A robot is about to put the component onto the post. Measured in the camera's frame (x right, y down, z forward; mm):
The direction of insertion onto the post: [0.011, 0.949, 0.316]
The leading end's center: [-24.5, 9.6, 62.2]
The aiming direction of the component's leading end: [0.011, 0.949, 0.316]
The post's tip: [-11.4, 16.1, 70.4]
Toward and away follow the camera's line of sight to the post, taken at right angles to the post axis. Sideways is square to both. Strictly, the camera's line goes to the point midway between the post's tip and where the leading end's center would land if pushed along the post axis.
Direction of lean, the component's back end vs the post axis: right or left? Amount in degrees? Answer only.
0°
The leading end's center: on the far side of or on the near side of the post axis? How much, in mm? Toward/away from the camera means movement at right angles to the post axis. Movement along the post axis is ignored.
1.6 mm to the near side
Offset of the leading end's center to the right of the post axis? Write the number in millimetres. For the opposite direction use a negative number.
-14.1
